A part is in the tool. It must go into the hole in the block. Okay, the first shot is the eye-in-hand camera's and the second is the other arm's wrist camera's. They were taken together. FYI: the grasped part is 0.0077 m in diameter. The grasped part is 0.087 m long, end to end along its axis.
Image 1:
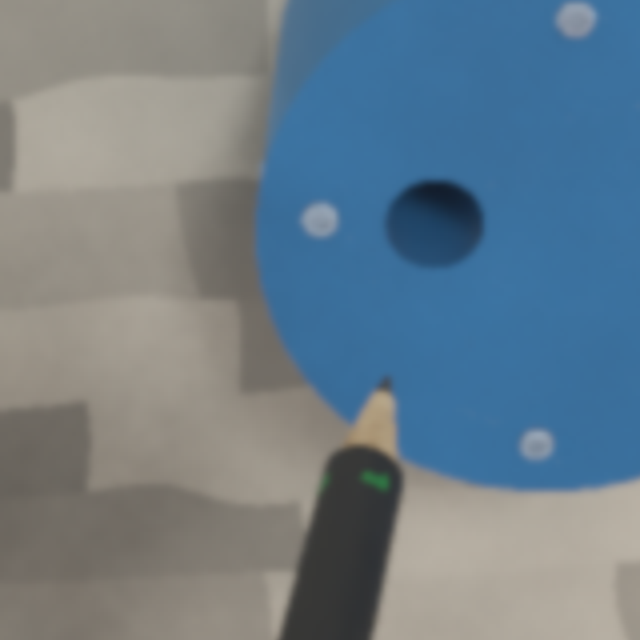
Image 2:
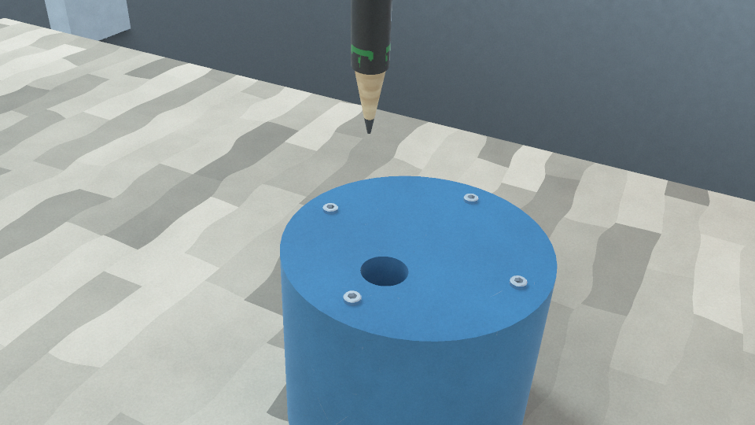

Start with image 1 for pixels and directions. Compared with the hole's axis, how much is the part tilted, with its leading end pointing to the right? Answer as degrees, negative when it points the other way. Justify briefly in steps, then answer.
Leading end at (387, 378)
30 mm back along its center line: (340, 575)
If it were straight, that would be at (390, 560)
The difference has a component of 50.7 px to the left
At about 11.72 px/mm, that's 50.7 / 11.72 = 4.3 mm
Its back end leans asin(4.3 / 30) = 8° that way, so its leading end points to the right
Answer: +8
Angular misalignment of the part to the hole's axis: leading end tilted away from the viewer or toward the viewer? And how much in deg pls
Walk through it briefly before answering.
If it were straight, the part would be seen about 31° from end-on
It's seen about 35° from end-on
Its back end leans 35 - 31 = 4° away from the viewer, so its leading end points toward the viewer
Answer: Toward, 4 degrees
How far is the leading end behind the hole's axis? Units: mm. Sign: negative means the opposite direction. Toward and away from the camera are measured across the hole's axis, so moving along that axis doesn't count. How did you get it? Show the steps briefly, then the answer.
Image 1: leading end at (387, 378), hole at (434, 224)
Image 2: leading end at (369, 132), hole at (384, 270)
Let g be the gap along the axis, d the offset away from image 1's camera, and s the offset to the right in image 1
s ≈ -5.9 mm
In image 1 it looks 15.0 mm out along the axis: 0.44 g + 0.9 d + 0.03 s = 15.0
In image 2 it looks 29.0 mm out along the axis: 0.79 g - 0.26 d + 0.56 s = 29.0
Solving: g = 40.0 mm, d = -2.7 mm
Answer: -2.7
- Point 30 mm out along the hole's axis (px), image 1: (444, 349)
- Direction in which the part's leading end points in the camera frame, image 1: [0.18, -0.44, 0.88]
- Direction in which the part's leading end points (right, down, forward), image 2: [-0.02, 0.74, 0.67]
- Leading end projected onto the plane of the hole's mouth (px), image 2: (363, 280)
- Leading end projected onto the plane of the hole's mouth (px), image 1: (384, 206)
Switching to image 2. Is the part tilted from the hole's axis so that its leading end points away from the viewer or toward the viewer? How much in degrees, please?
Away, 9 degrees
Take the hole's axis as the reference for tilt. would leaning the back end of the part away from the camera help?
yes
